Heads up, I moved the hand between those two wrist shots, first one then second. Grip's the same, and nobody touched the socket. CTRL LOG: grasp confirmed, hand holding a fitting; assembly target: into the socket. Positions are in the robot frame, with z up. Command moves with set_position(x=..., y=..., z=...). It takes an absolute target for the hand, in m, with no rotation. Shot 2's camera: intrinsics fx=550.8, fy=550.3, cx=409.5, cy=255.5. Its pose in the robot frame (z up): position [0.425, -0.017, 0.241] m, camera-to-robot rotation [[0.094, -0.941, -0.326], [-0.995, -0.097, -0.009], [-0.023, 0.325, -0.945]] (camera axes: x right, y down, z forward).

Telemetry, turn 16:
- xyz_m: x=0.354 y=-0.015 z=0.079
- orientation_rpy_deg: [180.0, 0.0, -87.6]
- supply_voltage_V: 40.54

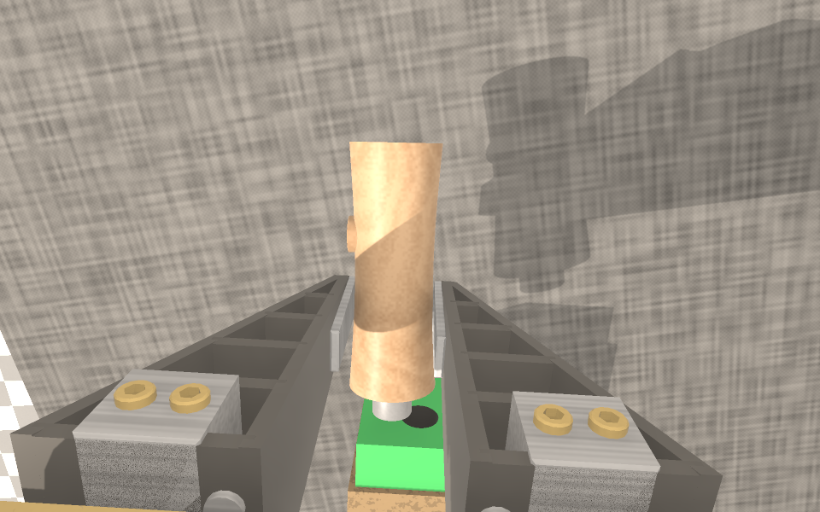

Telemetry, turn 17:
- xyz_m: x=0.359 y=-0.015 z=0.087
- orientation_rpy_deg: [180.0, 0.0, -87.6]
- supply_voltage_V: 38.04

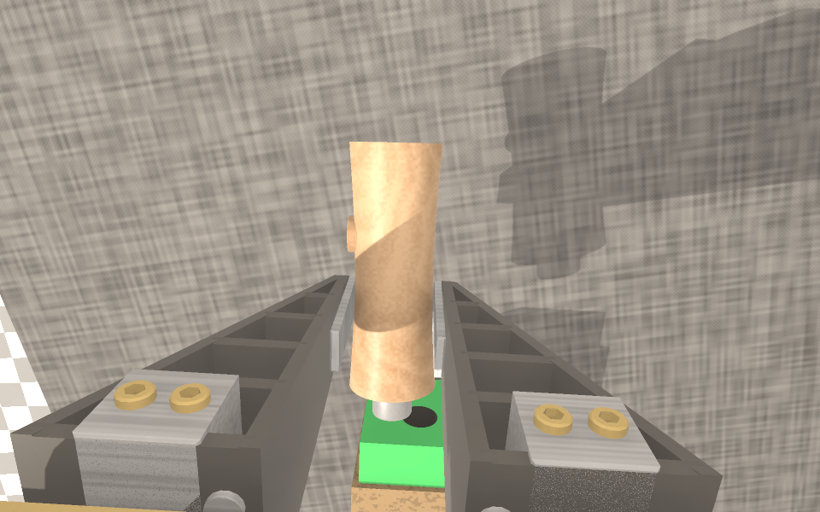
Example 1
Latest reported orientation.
[180.0, 0.0, -87.6]

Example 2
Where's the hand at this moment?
x=0.359 y=-0.015 z=0.087

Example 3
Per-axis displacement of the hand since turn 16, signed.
x=0.005 y=0.000 z=0.008

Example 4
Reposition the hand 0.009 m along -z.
set_position(x=0.359, y=-0.015, z=0.078)
